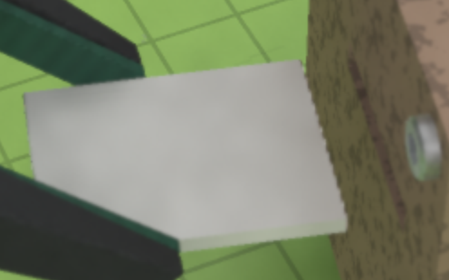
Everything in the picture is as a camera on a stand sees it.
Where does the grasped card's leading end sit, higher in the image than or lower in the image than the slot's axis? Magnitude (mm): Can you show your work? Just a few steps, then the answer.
Leading end at (323, 141), slot at (375, 133)
Gap along the axis ≈ 5.9 mm
Pushed straight in, it lands at (376, 135)
Its miss has a component of 2.0 px toward the bottom of the picture
Scale that way ≈ 9.14 px/mm
Offset = 2.0 / 9.14 = 0.2 mm
Final answer: 0.2 mm lower
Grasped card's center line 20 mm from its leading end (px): (142, 163)
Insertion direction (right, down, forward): [0.99, -0.12, 0.04]
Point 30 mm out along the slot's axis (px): (104, 166)
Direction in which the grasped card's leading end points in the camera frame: [0.99, -0.12, 0.04]
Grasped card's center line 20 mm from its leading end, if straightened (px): (142, 164)
